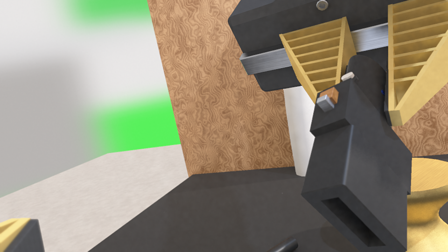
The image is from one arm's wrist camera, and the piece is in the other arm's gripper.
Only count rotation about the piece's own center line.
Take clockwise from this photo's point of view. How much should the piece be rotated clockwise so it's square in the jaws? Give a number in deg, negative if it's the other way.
+18.7
